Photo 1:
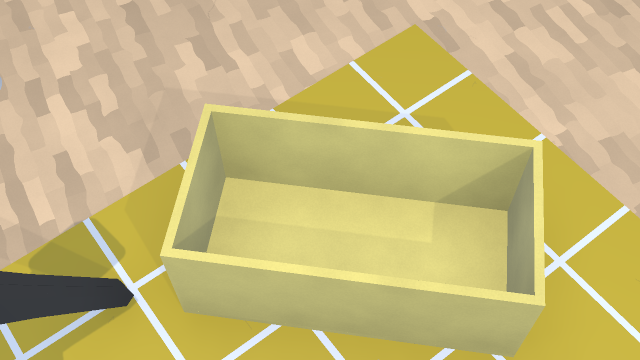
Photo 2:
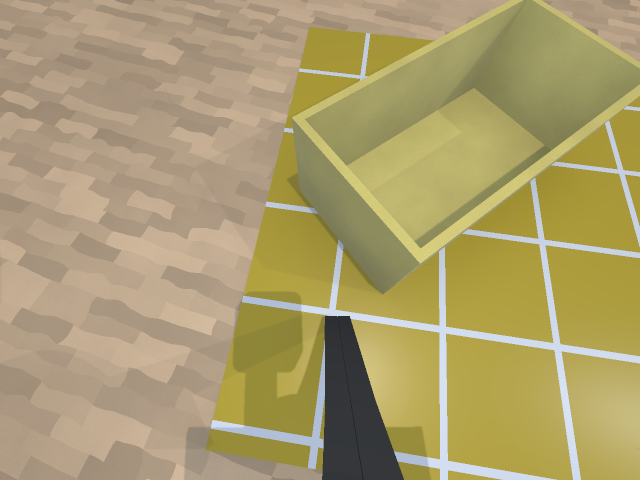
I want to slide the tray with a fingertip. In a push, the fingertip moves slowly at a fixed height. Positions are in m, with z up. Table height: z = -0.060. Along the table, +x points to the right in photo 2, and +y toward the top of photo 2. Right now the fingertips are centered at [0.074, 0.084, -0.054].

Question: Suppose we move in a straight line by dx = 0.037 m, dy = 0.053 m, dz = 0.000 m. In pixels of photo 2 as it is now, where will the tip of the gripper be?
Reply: [400, 225]

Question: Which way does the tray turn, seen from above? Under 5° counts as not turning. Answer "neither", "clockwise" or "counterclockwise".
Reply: neither
